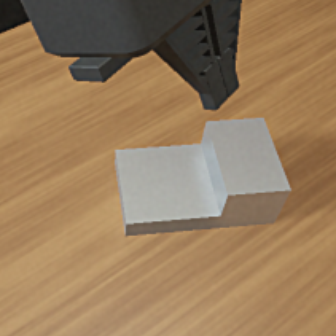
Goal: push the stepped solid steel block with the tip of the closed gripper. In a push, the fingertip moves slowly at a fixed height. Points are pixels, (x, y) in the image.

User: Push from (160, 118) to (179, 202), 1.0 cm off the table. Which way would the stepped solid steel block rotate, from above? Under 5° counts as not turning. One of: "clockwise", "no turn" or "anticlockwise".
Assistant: anticlockwise
